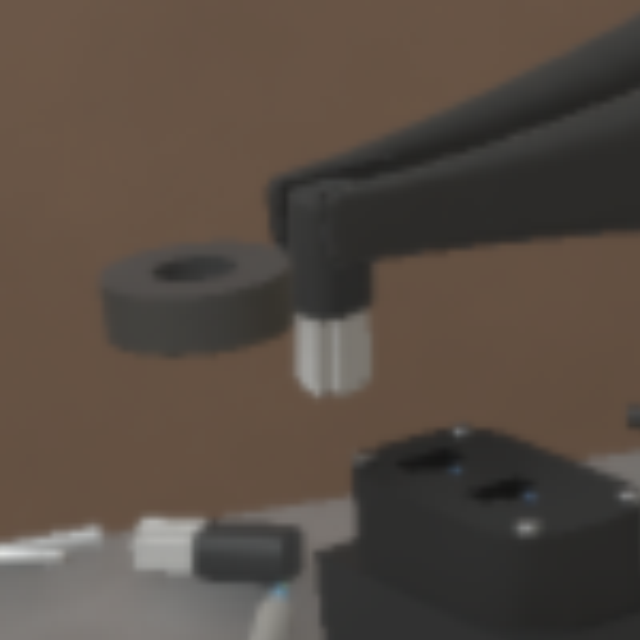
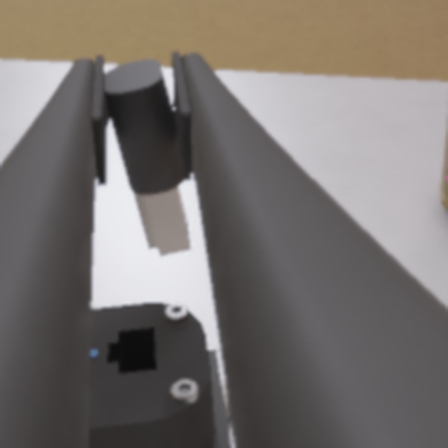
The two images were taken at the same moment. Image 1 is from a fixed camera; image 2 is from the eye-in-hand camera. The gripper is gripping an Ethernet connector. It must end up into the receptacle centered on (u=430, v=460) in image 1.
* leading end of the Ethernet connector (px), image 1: [335, 382]
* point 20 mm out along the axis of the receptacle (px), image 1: [422, 356]
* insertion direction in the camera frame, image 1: [0.08, 0.86, 0.51]
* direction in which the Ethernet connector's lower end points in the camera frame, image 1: [0.02, 0.79, 0.61]
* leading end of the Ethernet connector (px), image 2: [174, 238]
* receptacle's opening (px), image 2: [137, 349]
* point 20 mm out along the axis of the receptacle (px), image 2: [126, 268]
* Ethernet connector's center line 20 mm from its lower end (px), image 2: [152, 153]
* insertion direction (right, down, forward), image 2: [0.05, 0.88, 0.48]
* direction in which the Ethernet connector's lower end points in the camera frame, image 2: [0.19, 0.87, 0.46]
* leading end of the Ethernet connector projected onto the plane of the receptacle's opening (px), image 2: [180, 300]
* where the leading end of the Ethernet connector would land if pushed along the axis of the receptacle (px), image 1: [342, 466]
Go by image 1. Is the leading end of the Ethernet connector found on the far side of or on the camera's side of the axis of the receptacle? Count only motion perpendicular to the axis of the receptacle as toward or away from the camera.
far side
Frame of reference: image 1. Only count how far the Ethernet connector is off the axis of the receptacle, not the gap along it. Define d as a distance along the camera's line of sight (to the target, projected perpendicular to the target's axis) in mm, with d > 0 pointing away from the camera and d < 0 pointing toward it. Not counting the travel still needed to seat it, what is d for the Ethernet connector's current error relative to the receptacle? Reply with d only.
0.8
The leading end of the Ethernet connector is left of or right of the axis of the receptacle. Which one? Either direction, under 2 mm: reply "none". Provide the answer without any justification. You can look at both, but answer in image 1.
left
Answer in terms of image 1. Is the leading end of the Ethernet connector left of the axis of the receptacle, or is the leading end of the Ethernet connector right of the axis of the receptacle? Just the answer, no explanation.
left
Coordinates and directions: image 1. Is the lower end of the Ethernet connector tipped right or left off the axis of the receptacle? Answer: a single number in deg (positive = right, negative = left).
-3
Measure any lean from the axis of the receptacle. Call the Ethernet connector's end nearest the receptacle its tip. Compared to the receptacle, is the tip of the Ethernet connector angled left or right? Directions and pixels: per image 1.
Left.
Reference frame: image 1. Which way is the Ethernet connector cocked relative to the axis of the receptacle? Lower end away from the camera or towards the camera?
away
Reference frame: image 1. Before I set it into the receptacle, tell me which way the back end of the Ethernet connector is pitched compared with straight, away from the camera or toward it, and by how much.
Toward the camera by 7°
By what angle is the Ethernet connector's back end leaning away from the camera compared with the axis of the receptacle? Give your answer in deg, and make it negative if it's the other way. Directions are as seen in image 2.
1
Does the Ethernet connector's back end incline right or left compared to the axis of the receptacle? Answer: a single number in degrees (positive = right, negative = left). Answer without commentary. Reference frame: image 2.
-8
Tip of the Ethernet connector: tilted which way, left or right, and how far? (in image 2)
8° to the right
